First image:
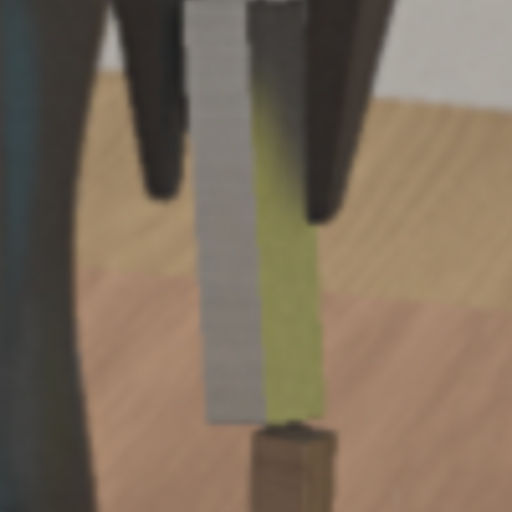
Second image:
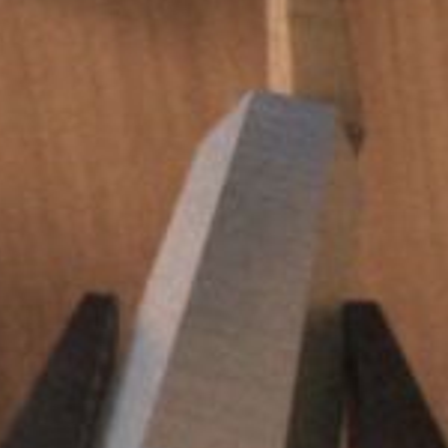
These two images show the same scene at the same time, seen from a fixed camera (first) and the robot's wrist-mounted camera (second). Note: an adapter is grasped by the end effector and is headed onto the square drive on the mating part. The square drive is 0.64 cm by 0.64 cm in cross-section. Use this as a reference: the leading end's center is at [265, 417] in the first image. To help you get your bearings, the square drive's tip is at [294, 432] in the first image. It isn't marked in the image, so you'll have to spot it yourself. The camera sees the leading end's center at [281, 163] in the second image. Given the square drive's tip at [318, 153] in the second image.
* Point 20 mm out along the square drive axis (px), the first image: [305, 229]
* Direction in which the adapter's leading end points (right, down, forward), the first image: [0.04, 0.96, 0.27]
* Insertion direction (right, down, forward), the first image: [-0.07, 0.92, 0.39]
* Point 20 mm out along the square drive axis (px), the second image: [335, 330]
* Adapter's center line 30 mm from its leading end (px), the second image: [221, 426]
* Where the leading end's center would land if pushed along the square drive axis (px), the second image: [281, 155]
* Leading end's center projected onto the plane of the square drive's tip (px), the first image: [264, 428]
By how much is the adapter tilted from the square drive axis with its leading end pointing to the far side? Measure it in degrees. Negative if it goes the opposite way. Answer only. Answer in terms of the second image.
6
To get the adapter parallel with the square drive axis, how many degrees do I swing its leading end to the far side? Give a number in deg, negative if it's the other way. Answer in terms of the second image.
-6
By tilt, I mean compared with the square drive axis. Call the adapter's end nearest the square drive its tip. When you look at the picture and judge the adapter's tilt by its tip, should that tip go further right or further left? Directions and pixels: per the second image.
The tip should go further left.
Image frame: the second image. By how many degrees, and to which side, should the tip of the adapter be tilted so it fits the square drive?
7° to the left
